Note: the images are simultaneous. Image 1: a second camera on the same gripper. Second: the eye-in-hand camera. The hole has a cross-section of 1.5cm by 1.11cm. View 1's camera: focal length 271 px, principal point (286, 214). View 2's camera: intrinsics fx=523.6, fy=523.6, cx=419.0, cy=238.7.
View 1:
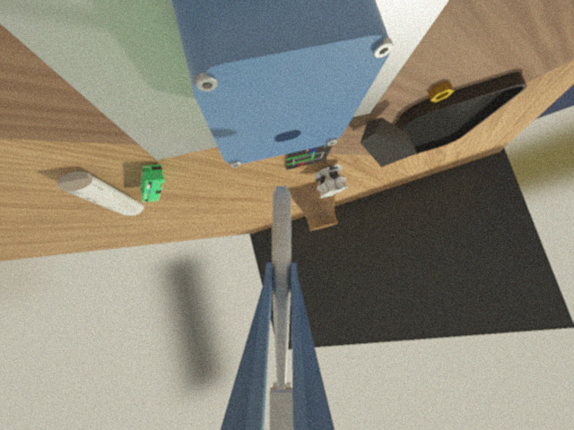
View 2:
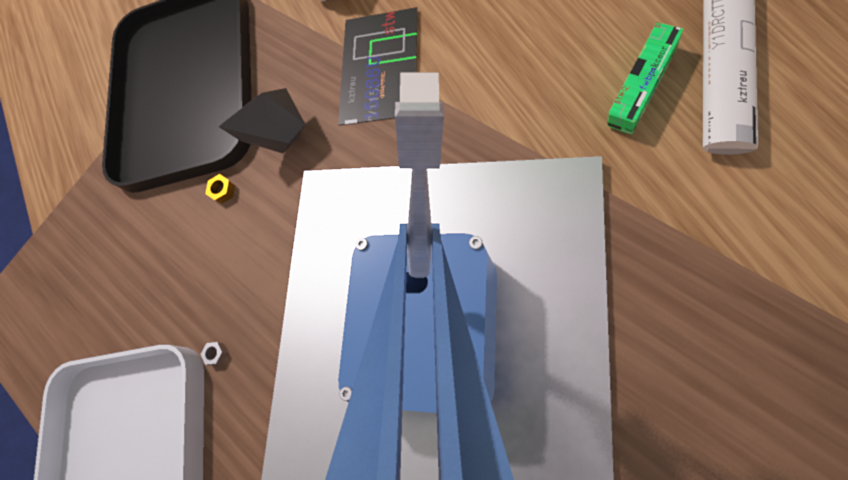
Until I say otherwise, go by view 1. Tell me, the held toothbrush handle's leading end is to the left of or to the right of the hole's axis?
left

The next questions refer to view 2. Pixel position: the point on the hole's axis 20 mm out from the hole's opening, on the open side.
(401, 273)

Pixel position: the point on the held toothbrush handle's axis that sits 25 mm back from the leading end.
(419, 254)

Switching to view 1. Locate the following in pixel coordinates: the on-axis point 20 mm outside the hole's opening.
(297, 171)

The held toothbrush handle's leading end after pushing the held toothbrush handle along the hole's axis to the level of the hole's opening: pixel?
(268, 138)

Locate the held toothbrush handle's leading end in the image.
(281, 186)

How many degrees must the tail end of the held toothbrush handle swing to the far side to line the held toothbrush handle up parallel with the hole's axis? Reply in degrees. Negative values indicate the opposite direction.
-3

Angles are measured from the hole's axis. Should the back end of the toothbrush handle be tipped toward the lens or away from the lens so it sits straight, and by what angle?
Toward the lens, 3°

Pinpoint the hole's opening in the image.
(287, 136)

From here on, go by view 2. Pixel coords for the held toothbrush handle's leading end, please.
(419, 274)

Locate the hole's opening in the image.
(413, 282)

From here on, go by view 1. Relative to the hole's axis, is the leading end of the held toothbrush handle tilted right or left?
right

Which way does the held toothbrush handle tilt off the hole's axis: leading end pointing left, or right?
right

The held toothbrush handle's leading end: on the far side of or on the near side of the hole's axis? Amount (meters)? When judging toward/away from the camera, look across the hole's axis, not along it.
0.0034 m to the near side

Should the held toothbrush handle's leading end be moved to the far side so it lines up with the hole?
yes

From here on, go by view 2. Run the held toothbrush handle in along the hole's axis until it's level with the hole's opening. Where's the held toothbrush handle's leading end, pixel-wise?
(433, 286)

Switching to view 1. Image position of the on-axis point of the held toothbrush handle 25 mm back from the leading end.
(281, 236)

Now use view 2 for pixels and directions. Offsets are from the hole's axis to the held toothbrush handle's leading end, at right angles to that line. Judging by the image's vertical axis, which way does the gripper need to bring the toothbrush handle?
Up

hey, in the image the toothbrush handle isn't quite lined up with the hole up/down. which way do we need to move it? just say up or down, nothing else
up

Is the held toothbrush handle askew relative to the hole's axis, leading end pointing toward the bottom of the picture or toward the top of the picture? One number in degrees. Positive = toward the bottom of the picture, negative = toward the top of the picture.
4

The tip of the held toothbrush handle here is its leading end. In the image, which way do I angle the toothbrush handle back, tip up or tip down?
Tip up

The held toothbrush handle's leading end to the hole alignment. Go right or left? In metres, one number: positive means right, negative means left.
-0.0101
